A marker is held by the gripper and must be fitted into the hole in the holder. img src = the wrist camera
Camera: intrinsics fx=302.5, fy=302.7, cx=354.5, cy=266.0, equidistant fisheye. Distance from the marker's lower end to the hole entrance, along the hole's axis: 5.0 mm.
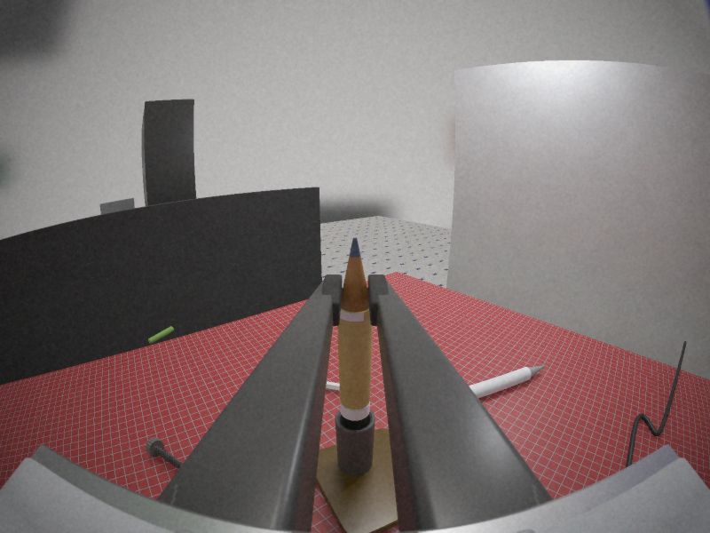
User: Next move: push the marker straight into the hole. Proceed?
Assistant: Yes. It's lined up and straight, so push it straight in.

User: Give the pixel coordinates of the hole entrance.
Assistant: [355, 417]

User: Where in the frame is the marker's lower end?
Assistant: [355, 411]

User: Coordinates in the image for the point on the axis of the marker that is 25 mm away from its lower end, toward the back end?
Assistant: [355, 376]

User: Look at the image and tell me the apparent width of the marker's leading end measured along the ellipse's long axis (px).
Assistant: 25

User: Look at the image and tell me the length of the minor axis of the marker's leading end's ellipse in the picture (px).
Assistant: 17

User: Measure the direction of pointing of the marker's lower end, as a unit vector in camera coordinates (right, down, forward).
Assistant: [0.00, 0.95, 0.31]

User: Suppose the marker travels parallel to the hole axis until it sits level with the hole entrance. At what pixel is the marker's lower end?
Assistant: [355, 417]
